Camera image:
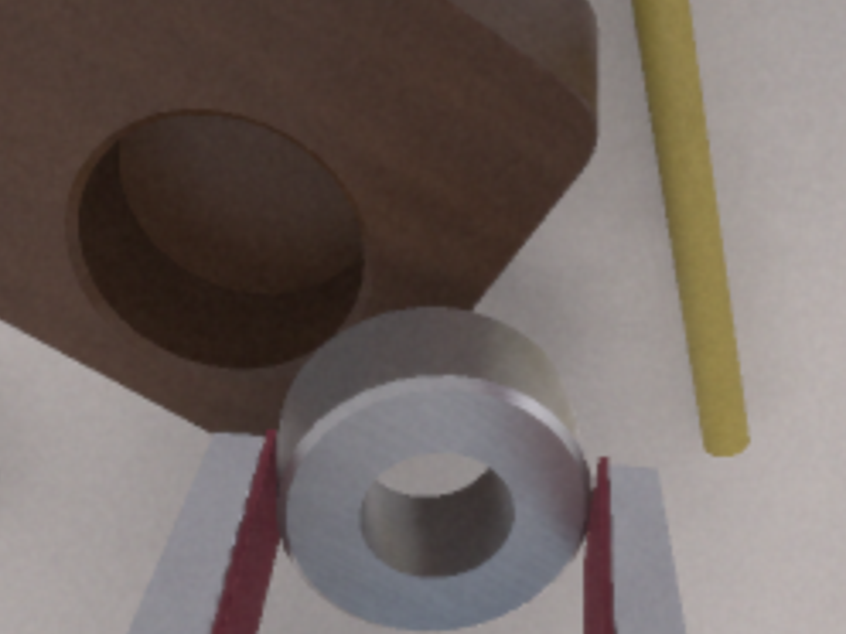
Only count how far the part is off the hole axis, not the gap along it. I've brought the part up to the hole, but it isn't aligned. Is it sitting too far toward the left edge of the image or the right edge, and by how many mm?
The right edge, 33 mm
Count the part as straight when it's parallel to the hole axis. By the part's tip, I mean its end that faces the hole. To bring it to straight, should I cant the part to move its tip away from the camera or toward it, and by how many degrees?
Tip toward the camera, 5.1°
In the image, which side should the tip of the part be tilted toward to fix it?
Right
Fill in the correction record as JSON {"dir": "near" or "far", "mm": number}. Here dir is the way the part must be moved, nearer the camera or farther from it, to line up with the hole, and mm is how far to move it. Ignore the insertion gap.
{"dir": "near", "mm": 5}
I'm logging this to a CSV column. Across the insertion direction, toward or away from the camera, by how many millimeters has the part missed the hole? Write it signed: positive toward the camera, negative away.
-5
